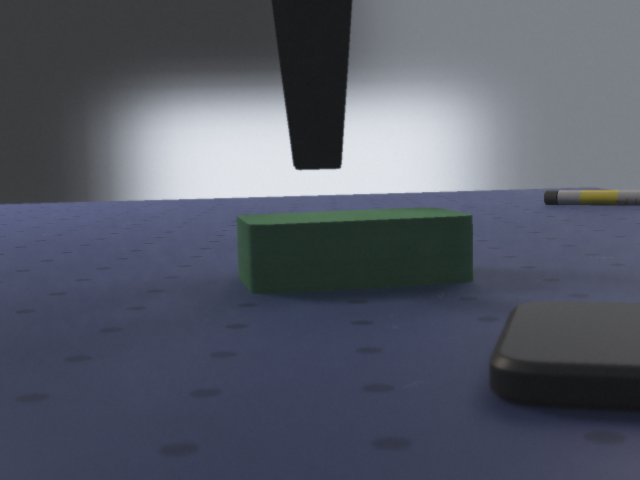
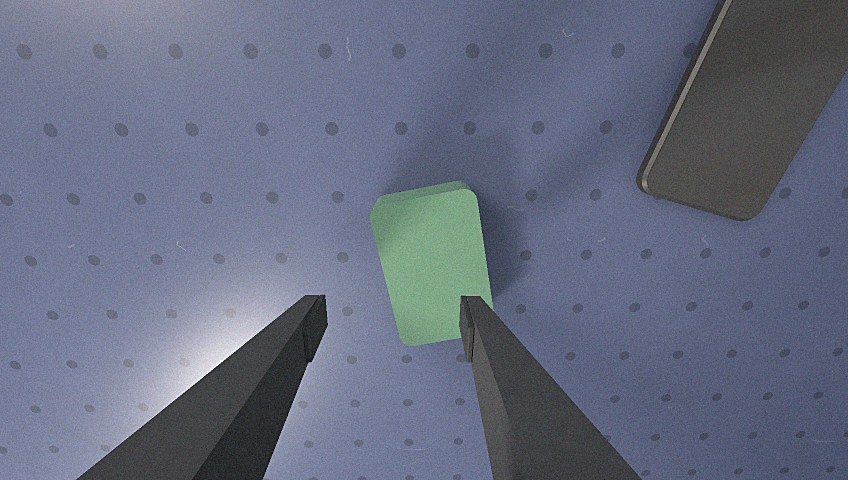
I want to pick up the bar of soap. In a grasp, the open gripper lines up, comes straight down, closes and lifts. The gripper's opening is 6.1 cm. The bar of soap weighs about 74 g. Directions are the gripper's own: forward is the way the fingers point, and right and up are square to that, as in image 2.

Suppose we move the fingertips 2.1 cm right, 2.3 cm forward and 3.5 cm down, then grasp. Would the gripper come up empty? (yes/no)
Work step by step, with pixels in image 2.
Open fingertips: [379, 343] and [488, 344]
Their height above the table: 1.7 cm
Way in: clear.
The fingers overlap it by 0.6 cm from their tips.
They only catch its edge, so the first finger pushes it aside.
Answer: yes
